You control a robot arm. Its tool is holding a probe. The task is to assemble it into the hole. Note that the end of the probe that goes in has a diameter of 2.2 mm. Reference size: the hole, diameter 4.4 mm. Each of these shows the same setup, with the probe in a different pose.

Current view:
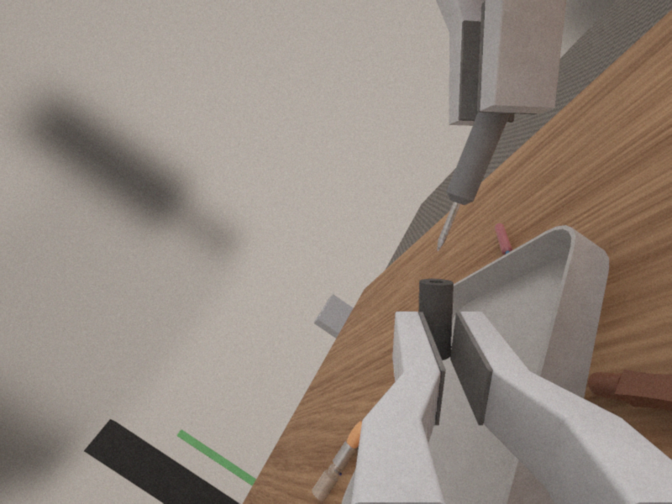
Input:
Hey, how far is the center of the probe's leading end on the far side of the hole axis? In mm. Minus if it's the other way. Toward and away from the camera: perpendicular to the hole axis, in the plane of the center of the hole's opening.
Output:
1.5
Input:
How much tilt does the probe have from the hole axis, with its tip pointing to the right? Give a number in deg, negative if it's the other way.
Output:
-19.7
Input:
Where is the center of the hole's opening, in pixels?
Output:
[436, 281]
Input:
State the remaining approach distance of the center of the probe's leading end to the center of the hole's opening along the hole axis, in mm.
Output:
9.6 mm

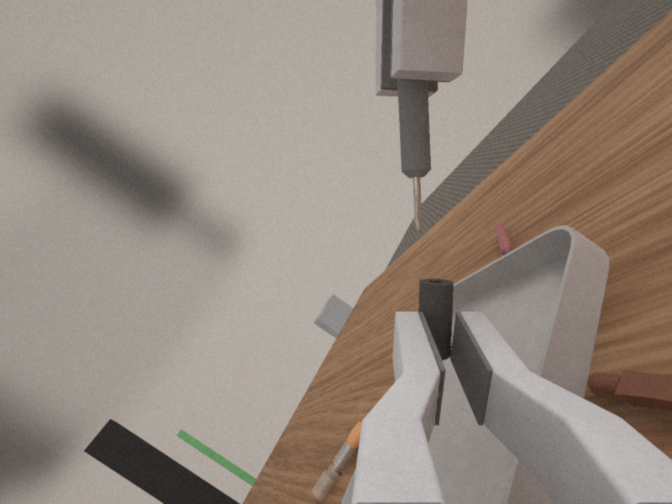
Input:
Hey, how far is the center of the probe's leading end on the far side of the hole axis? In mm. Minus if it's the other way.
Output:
-6.3
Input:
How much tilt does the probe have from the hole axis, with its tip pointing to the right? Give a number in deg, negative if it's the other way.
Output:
3.8
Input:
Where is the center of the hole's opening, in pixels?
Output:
[436, 281]
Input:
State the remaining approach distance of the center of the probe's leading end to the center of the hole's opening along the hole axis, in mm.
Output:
16.1 mm

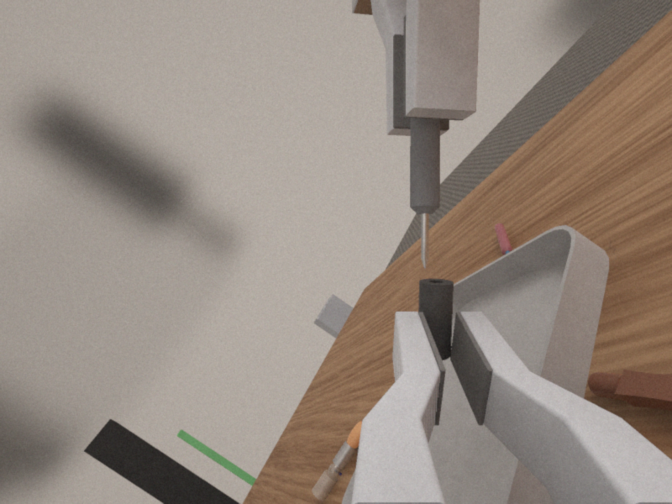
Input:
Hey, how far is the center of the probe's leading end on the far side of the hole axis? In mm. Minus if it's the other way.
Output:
-9.1
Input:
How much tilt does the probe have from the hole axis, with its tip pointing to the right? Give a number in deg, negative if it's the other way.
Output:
1.6
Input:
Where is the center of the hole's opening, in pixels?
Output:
[436, 281]
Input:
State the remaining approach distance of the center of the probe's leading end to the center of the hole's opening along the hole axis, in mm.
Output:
5.5 mm
